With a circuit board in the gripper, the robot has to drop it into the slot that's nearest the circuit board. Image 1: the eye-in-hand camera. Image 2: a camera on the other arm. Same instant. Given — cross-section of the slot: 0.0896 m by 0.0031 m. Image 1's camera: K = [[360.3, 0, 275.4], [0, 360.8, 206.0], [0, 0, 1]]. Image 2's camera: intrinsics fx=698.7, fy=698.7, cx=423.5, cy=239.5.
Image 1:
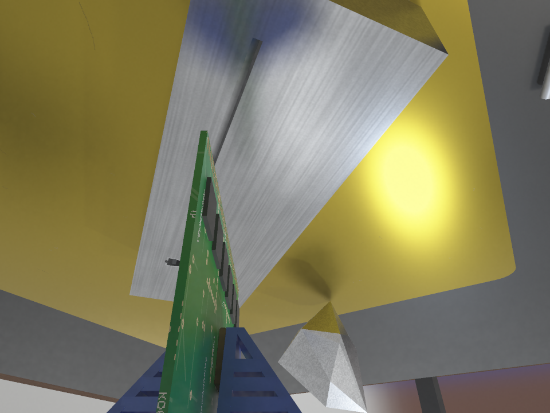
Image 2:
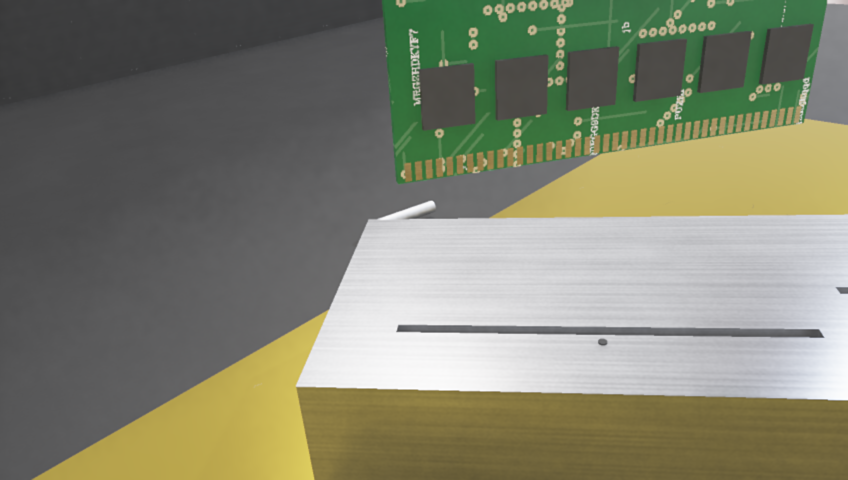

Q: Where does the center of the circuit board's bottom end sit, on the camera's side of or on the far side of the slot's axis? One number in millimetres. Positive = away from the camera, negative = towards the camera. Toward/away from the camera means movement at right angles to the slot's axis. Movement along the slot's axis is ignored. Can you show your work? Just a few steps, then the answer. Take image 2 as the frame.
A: Image 2: leading end at [612, 151], slot at [600, 330]
Image 1: leading end at [225, 233], slot at [218, 144]
Let g be the gap along the axis, d the offset away from image 2's camera, and s the offset to the right in image 2
s ≈ 0.4 mm
In image 2 it looks 35.6 mm out along the axis: 0.82 g + 0.57 d = 35.6
In image 1 it looks 6.0 mm across the axis (right is positive): 0.96 d - 0.29 s = 6.0
Solving: g = 39.0 mm, d = 6.4 mm
Final answer: 6.4

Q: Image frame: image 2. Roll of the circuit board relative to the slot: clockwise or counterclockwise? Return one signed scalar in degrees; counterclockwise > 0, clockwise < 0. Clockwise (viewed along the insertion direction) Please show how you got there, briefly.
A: Across its leading end, its midline runs from [408, 181] to [792, 123]
Matched to the slot, that would run from [404, 153] to [838, 148]
So it's rolled about 22° counterclockwise
Final answer: 22

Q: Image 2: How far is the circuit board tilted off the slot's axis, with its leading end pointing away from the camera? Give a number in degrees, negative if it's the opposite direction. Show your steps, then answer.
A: If it were straight, the circuit board would be seen about 69° from end-on
It's seen about 71° from end-on
Its back end leans 71 - 69 = 2° away from the camera, so its leading end points towards the camera
Final answer: -2

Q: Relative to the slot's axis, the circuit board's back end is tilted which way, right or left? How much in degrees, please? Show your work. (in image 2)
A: Leading end at [612, 151]
20 mm back along its center line: [619, 48]
If it were straight, that would be at [618, 49]
The difference has a component of 1.3 px right
At about 5.58 px/mm, that's 1.3 / 5.58 = 0.2 mm
Its back end leans asin(0.2 / 20) = 1° that way, so its leading end points left
Final answer: 1 deg right
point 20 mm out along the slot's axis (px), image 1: [213, 183]
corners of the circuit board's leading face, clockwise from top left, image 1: [202, 136], [209, 136], [238, 287], [234, 287]
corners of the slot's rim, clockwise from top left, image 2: [401, 324], [815, 329], [821, 337], [399, 332]
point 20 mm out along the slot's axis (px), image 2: [605, 249]
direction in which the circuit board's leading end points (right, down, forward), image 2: [0.06, 0.89, 0.45]
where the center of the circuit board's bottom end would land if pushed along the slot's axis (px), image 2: [603, 314]
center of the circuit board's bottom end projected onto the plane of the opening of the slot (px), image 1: [233, 151]
